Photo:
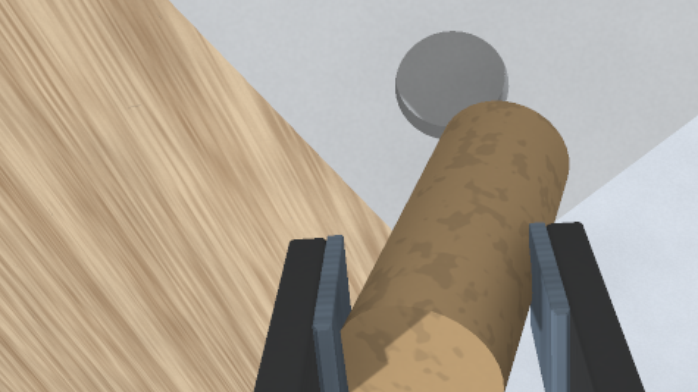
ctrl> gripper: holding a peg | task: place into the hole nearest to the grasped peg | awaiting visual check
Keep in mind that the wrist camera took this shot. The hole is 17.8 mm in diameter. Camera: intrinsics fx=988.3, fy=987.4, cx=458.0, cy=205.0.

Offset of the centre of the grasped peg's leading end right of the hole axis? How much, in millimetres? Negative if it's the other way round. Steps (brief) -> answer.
Tip at [503, 159], hole at [452, 86]
Gap along the axis ≈ 30.2 mm
Pushed straight in, it lands at [486, 87]
Its miss has a component of 33.8 px right
Scale that way ≈ 6.39 px/mm
Offset = 33.8 / 6.39 = 5.3 mm
Final answer: 5.3
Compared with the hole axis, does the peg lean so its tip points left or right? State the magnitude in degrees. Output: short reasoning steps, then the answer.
Tip at [503, 159]
30 mm back along its center line: [444, 307]
If it were straight, that would be at [530, 269]
The difference has a component of 92.1 px left
At about 9.7 px/mm, that's 92.1 / 9.7 = 9.5 mm
Its tail end leans asin(9.5 / 30) = 18° that way, so its tip points right
Final answer: right, 18°
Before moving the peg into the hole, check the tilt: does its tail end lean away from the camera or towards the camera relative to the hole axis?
away
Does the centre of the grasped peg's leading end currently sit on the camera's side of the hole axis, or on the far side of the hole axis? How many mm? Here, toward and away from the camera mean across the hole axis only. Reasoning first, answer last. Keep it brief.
Tip at [503, 159], hole at [452, 86]
Gap along the axis ≈ 30.2 mm
Pushed straight in, it lands at [486, 87]
Its miss has a component of 6.9 px away from the camera
Scale that way ≈ 6.11 px/mm
Offset = 6.9 / 6.11 = 1.1 mm
Final answer: far side, 1.1 mm
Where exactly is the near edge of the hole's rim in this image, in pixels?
[441, 32]
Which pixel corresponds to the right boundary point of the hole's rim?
[508, 76]
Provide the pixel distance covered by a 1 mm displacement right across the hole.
6.4
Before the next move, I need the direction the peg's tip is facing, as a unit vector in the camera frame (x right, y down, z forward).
[0.24, -0.56, 0.79]
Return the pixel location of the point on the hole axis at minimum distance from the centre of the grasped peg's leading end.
[461, 159]
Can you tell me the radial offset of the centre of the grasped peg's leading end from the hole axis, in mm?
5.4 mm
